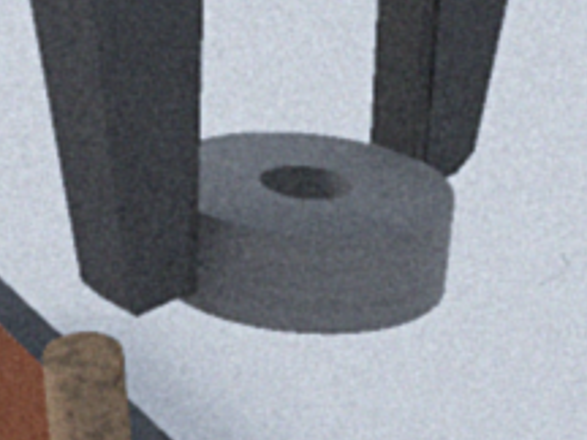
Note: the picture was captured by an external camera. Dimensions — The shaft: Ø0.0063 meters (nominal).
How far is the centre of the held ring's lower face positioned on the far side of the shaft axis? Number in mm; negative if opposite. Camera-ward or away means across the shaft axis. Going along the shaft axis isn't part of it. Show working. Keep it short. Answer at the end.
Bottom at [298, 278], shaft at [83, 354]
Gap along the axis ≈ 3.0 mm
Pushed straight on, it lands at [299, 309]
Its miss has a component of 30.9 px away from the camera
Scale that way ≈ 7.28 px/mm
Offset = 30.9 / 7.28 = 4.2 mm
=> 4.2

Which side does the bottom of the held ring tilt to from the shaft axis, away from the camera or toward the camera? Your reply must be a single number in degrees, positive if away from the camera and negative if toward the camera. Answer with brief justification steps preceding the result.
Bottom at [298, 278]
10 mm back along its center line: [309, 159]
If it were straight, that would be at [293, 171]
The difference has a component of 14.1 px away from the camera
At about 6.91 px/mm, that's 14.1 / 6.91 = 2.0 mm
Its top leans asin(2.0 / 10) = 12° that way, so its bottom points toward the camera
=> -12
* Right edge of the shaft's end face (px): [124, 351]
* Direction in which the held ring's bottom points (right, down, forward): [-0.13, 0.93, 0.35]
